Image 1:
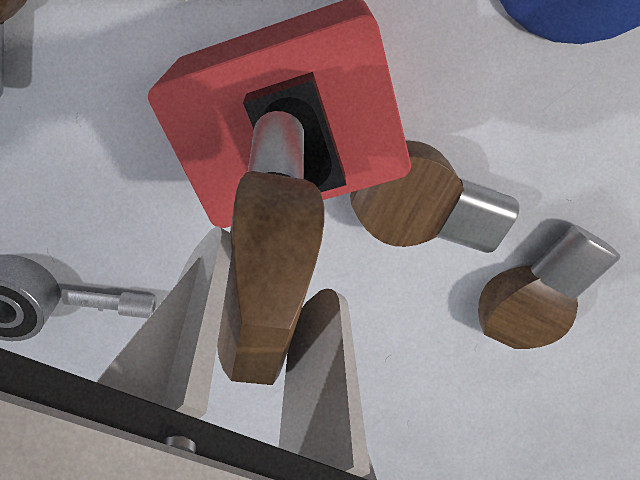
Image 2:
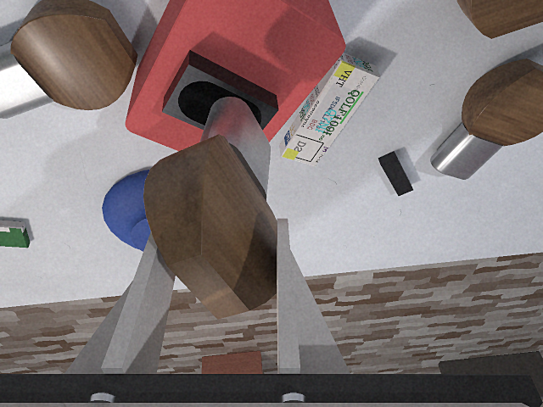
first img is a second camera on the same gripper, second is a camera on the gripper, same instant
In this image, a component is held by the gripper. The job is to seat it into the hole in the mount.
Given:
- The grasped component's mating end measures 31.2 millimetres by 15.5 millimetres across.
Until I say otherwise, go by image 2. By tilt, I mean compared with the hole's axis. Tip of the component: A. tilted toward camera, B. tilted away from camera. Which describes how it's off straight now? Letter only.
B

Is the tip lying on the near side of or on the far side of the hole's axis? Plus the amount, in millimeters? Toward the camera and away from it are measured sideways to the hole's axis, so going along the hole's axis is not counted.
near side, 1.2 mm

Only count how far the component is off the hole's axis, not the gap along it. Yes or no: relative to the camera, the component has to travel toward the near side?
No

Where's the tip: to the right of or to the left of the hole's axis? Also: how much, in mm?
right, 7.7 mm

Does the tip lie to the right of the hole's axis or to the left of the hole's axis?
right

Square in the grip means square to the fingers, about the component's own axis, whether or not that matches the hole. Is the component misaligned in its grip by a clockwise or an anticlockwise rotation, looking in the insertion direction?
Anticlockwise

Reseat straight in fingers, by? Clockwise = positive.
+26.4°

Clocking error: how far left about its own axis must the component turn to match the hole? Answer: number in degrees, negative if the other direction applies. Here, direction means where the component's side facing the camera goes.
30.0

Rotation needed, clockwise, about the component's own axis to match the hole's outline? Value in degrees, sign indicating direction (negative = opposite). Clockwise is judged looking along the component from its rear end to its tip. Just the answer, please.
-30.0

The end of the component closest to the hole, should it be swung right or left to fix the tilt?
It should be swung left.

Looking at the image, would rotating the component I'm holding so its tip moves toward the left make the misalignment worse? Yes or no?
No
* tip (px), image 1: [275, 151]
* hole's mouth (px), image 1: [297, 146]
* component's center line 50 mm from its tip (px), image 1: [265, 267]
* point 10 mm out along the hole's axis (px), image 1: [296, 157]
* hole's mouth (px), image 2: [221, 111]
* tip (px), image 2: [241, 131]
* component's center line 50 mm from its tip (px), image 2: [224, 219]
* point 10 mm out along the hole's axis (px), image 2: [221, 126]
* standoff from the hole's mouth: 14.3 mm
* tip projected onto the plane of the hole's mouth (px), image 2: [240, 108]
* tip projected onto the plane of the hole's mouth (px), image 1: [277, 134]

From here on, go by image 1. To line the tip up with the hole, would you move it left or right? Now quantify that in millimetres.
right, 7.1 mm

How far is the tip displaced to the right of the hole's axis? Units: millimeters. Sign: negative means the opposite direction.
-7.1

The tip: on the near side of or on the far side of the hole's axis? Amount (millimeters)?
near side, 3.2 mm

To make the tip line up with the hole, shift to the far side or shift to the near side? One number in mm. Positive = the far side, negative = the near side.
3.2
